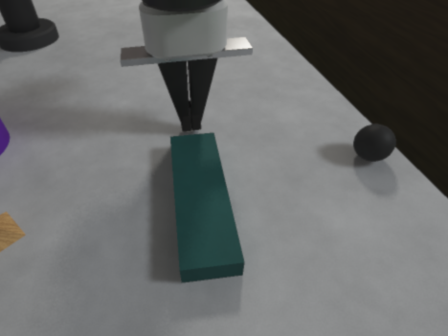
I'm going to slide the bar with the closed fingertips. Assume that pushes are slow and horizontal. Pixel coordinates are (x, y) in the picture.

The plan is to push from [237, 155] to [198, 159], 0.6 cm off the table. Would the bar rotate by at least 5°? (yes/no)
yes
